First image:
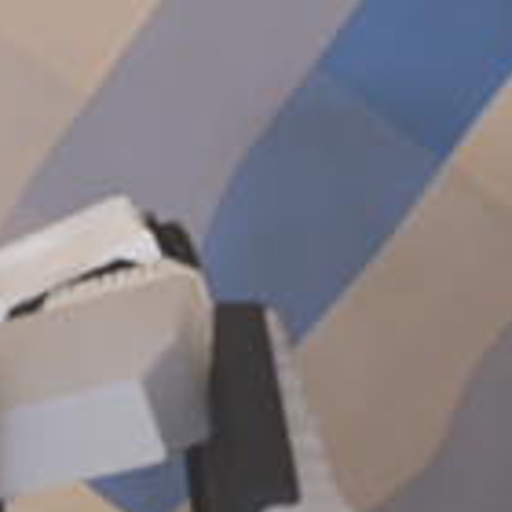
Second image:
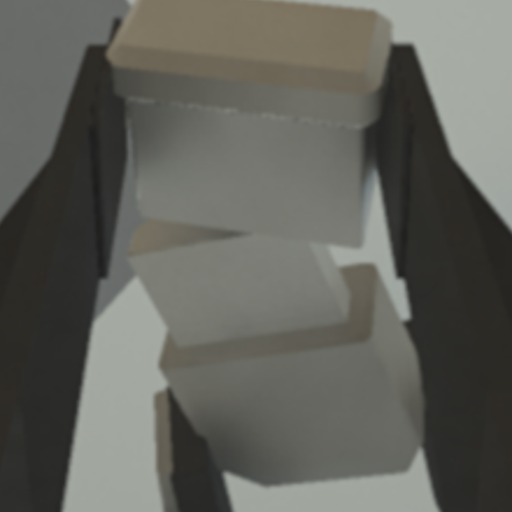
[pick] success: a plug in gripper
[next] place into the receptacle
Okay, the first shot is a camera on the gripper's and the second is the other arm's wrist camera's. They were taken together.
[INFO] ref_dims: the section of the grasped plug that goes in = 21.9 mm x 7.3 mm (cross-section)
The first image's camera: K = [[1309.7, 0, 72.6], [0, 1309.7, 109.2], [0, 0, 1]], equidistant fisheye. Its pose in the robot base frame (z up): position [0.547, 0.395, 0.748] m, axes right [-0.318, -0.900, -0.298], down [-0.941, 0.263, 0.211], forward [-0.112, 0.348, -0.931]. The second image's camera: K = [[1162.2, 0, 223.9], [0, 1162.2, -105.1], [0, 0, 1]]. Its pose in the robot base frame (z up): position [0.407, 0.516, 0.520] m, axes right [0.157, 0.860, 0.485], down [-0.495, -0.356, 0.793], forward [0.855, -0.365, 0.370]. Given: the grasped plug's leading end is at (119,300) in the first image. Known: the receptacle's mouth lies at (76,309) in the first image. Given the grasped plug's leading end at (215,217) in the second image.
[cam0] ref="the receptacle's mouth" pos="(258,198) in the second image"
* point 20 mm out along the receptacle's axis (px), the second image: (264,318)

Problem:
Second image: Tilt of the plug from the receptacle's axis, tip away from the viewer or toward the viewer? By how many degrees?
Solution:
away, 5°
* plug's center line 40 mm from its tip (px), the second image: (333,442)

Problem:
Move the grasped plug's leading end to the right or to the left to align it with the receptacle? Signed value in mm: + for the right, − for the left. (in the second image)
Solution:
5.0

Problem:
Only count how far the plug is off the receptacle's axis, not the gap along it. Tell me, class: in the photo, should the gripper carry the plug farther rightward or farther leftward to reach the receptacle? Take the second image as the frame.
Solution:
It should carry it farther rightward.

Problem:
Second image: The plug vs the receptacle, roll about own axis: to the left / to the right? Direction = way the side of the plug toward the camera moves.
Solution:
right

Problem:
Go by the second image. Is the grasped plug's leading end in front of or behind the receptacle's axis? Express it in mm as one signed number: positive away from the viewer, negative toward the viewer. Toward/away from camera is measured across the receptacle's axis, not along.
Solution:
1.3

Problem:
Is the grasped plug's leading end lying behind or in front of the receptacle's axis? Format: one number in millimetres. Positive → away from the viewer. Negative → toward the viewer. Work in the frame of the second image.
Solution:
1.3
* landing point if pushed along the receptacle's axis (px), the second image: (214,192)

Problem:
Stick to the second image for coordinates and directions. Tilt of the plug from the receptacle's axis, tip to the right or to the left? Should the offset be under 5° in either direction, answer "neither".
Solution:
left
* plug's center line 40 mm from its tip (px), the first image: (56,437)
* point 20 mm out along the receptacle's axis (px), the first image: (101,348)
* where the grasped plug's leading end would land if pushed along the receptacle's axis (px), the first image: (114,293)
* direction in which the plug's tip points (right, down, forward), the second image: [-0.38, -0.84, -0.39]

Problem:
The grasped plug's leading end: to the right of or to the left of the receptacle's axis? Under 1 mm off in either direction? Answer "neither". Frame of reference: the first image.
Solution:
right

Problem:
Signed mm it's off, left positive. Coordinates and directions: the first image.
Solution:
-4.8 mm

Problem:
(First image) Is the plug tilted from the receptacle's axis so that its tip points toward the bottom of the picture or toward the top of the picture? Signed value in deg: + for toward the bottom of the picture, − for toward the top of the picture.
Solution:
-8
